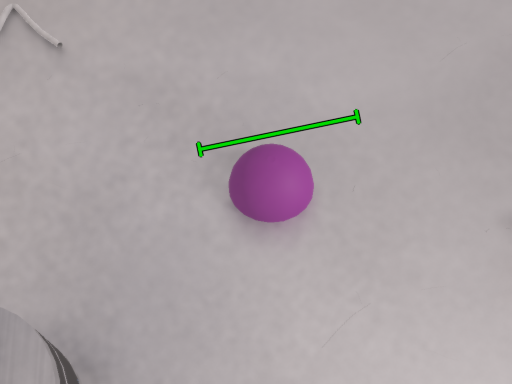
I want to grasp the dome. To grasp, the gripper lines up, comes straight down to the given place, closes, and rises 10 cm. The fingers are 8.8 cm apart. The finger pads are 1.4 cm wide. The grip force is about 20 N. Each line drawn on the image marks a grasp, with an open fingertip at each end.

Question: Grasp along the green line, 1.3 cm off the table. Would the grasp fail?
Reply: Yes.
